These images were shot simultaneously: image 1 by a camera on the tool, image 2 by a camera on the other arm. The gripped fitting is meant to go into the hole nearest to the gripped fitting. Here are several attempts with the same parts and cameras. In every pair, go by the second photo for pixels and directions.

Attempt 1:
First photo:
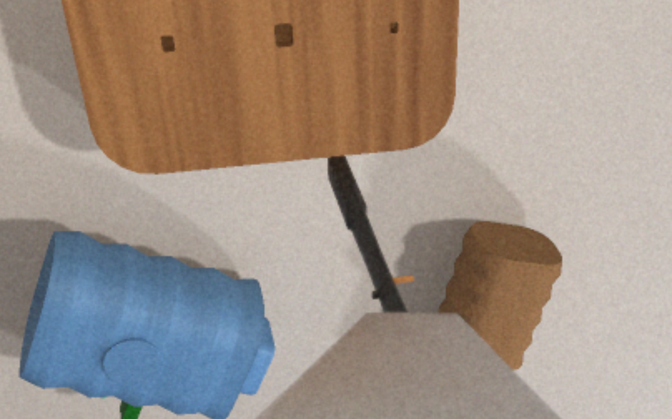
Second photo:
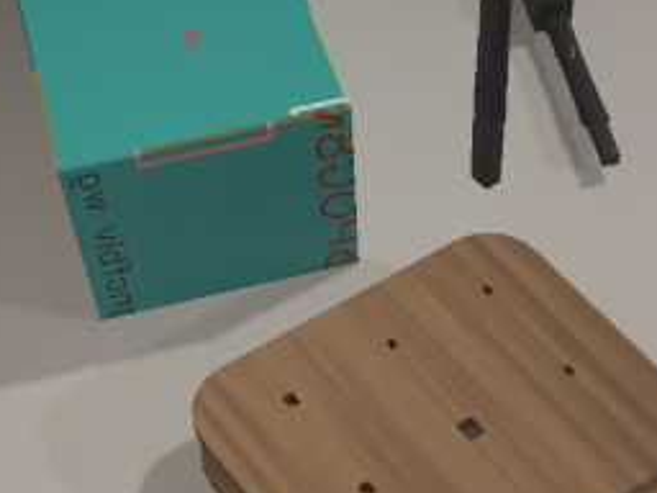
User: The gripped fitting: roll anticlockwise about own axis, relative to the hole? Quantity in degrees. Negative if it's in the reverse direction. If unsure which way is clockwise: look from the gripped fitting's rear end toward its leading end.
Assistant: 0.0
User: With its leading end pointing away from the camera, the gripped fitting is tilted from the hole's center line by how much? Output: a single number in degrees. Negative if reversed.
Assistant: 0.0

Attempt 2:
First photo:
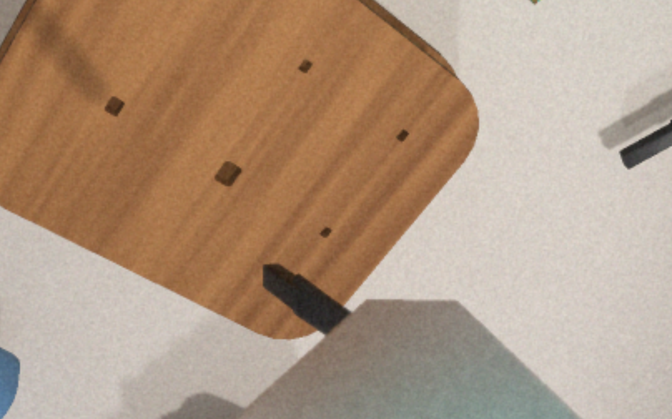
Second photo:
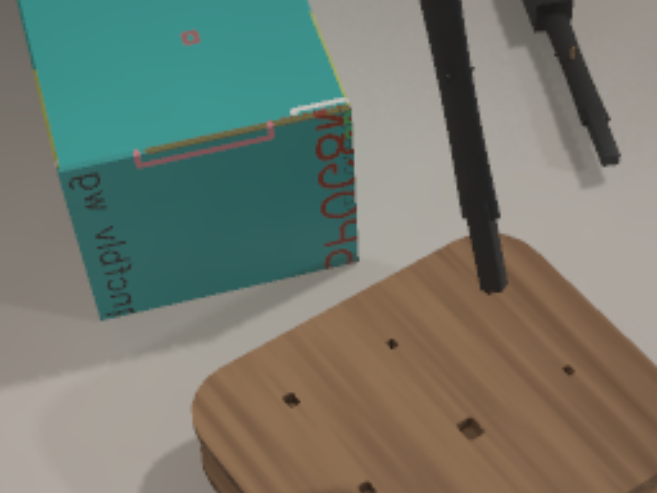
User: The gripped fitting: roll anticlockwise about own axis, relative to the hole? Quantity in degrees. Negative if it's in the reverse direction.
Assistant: 30.7
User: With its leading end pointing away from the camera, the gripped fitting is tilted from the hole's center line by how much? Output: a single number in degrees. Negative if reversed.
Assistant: -16.9

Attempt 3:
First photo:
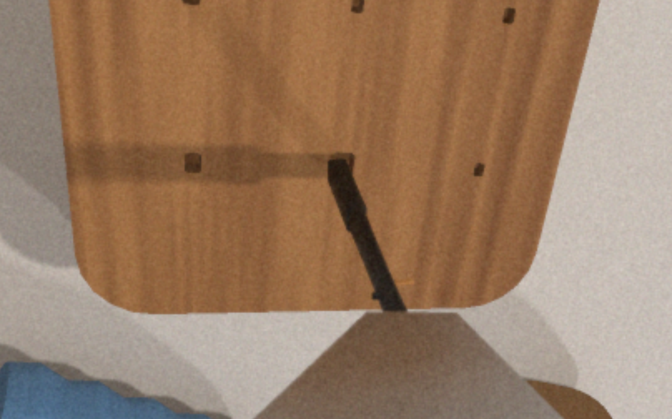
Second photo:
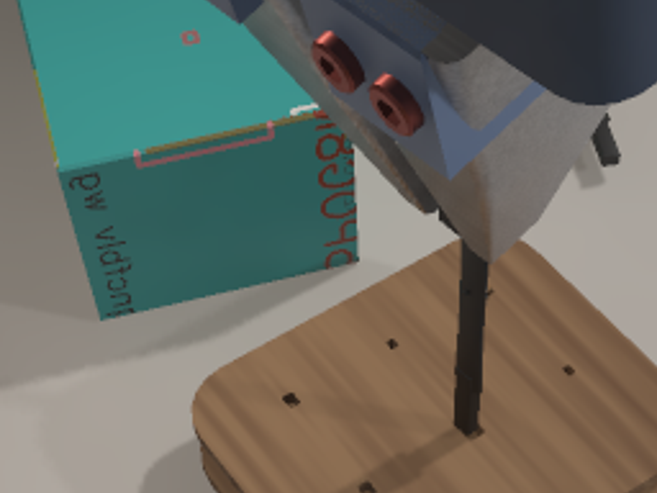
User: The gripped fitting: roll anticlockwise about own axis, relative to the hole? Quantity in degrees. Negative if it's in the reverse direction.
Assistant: 4.9
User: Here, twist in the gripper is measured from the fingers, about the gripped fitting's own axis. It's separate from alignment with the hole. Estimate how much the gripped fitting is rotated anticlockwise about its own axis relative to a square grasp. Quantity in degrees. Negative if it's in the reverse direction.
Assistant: -2.5
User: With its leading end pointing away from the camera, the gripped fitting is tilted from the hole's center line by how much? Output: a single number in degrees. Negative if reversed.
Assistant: -0.5
